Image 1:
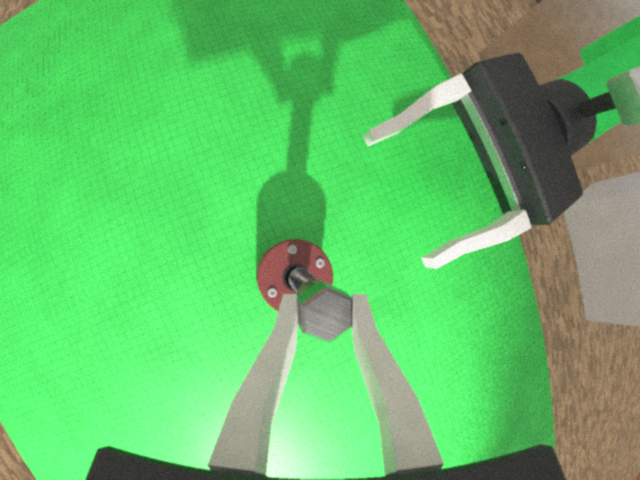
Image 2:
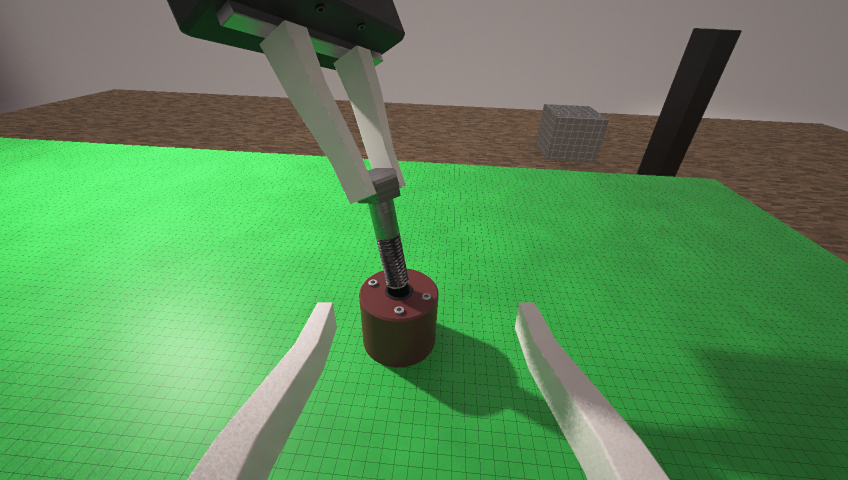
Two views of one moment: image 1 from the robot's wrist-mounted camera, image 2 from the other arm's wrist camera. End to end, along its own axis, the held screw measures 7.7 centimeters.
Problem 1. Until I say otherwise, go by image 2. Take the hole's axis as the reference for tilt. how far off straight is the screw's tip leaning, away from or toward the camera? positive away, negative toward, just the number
-5°

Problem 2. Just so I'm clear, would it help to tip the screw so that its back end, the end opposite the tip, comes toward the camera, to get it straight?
Yes

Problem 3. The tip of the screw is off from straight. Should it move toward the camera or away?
away

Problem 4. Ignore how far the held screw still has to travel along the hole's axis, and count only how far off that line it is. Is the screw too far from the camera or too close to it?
Too close to the camera, by 1 mm.

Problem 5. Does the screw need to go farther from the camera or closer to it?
Farther from the camera, by 1 mm.

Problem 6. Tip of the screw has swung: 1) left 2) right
2

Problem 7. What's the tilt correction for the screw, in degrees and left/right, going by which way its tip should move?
9° left
